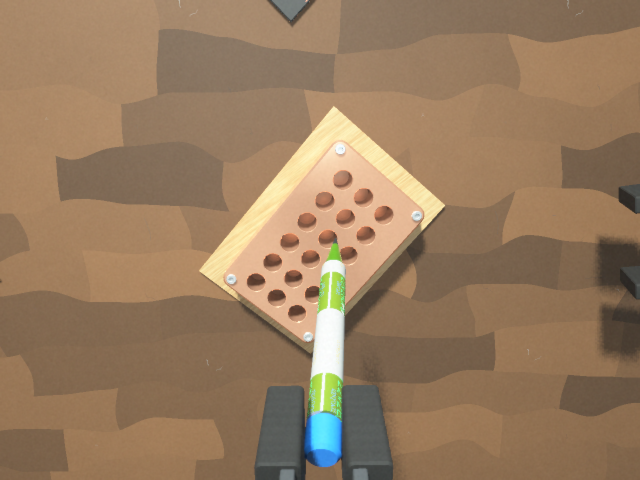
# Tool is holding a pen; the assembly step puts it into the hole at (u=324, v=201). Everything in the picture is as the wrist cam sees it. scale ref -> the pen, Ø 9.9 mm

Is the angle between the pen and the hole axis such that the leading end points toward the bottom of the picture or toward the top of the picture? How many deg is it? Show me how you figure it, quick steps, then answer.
Leading end at (335, 239)
50 mm back along its center line: (331, 312)
If it were straight, that would be at (347, 274)
The difference has a component of 40.5 px toward the bottom of the picture
At about 2.66 px/mm, that's 40.5 / 2.66 = 15.2 mm
Its tail end leans asin(15.2 / 50) = 18° that way, so its leading end points toward the top of the picture
=> Up, 18 degrees
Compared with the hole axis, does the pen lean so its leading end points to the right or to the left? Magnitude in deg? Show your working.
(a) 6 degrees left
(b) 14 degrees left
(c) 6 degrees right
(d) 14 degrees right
Leading end at (335, 239)
50 mm back along its center line: (331, 312)
If it were straight, that would be at (347, 274)
The difference has a component of 14.9 px to the left
At about 2.82 px/mm, that's 14.9 / 2.82 = 5.3 mm
Its tail end leans asin(5.3 / 50) = 6° that way, so its leading end points to the right
=> c
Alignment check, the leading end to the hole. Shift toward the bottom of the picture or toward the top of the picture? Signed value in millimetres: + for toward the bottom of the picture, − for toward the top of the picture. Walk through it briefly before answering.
Leading end at (335, 239), hole at (324, 201)
Gap along the axis ≈ 67.8 mm
Pushed straight in, it lands at (326, 211)
Its miss has a component of 9.8 px toward the bottom of the picture
Scale that way ≈ 1.66 px/mm
Offset = 9.8 / 1.66 = 5.9 mm
=> -5.9
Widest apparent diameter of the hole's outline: 19 px
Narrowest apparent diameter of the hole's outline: 19 px
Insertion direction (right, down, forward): [-0.05, -0.25, 0.97]
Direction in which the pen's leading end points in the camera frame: [0.06, -0.53, 0.85]
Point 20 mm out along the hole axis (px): (327, 207)
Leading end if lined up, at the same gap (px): (333, 226)
